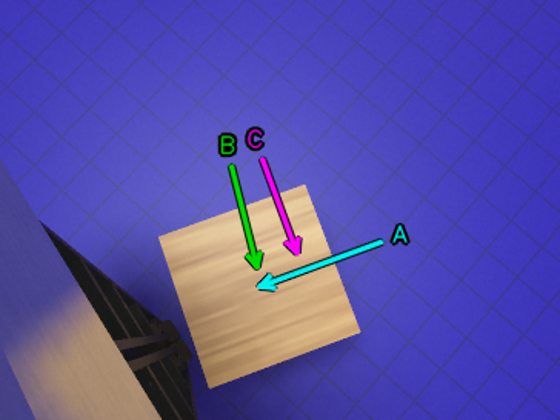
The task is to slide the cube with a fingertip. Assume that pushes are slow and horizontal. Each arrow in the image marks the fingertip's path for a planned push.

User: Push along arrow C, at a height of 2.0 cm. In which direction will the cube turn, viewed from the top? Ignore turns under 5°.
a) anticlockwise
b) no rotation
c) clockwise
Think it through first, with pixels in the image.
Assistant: The push goes from (262, 159) to (296, 252).
In the image, it goes mostly down.
The center of mass is at (261, 285).
The push's line passes right of the center of mass.
Pushing down, right of the center of mass, turns it clockwise.
Answer: c
